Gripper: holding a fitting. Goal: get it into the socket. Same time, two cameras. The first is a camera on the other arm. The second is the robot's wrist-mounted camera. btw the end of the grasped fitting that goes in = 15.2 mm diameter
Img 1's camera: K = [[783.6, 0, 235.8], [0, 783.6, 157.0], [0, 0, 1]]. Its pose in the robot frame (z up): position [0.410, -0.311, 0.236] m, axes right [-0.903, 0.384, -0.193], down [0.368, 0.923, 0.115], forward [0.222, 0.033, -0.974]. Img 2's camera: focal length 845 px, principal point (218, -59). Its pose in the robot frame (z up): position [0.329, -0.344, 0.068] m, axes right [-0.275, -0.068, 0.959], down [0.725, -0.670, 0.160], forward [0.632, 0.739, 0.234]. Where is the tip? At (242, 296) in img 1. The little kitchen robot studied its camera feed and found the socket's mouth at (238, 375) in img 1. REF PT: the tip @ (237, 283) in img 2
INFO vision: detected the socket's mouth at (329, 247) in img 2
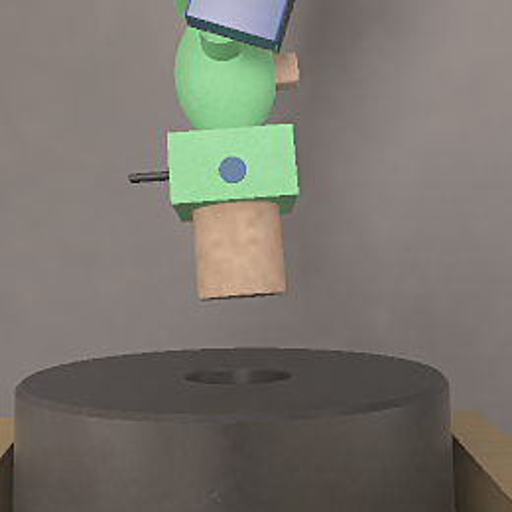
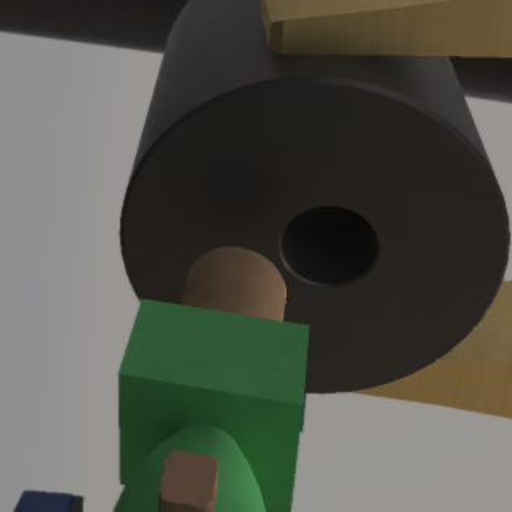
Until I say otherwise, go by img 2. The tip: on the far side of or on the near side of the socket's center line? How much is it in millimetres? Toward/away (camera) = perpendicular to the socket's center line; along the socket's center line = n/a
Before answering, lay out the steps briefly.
Img 2: tip at (237, 283), socket at (329, 247)
Img 1: tip at (242, 296), socket at (238, 375)
Let g be the gap along the axis, d the offset away from img 2's camera, and s the offset to the right in img 2
s ≈ -14.5 mm
In img 2 it looks 4.6 mm out along the axis: 0.64 g + 0.76 d + 0.06 s = 4.6
In img 1 it looks 12.9 mm out along the axis: 0.99 g - 0.01 d - 0.15 s = 12.9
Solving: g = 10.8 mm, d = -1.9 mm
Answer: Near side, 1.9 mm
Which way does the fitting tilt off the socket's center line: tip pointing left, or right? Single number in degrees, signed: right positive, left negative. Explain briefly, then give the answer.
Tip at (237, 283)
30 mm back along its center line: (201, 472)
If it were straight, that would be at (224, 465)
The difference has a component of 23.9 px left
At about 8.32 px/mm, that's 23.9 / 8.32 = 2.9 mm
Its tail end leans asin(2.9 / 30) = 6° that way, so its tip points right
Answer: 6
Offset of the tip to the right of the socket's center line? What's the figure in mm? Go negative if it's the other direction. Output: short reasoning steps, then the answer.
Tip at (237, 283), socket at (329, 247)
Gap along the axis ≈ 10.8 mm
Pushed straight in, it lands at (240, 236)
Its miss has a component of 88.7 px left
Scale that way ≈ 6.11 px/mm
Offset = 88.7 / 6.11 = 14.5 mm
Answer: -14.5
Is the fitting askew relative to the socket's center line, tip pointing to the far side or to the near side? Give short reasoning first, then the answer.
Tip at (237, 283)
30 mm back along its center line: (201, 472)
If it were straight, that would be at (224, 465)
The difference has a component of 9.5 px to the far side
At about 6.05 px/mm, that's 9.5 / 6.05 = 1.6 mm
Its tail end leans asin(1.6 / 30) = 3° that way, so its tip points to the near side
Answer: Near side
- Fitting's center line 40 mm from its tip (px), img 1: (225, 72)
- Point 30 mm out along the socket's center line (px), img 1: (234, 175)
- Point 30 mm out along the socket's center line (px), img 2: (341, 404)
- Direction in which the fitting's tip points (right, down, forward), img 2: [0.16, -0.39, 0.91]
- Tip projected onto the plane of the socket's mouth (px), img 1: (243, 361)
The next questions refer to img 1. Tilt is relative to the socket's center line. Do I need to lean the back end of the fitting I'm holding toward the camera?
Yes.
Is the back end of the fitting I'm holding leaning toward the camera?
No.
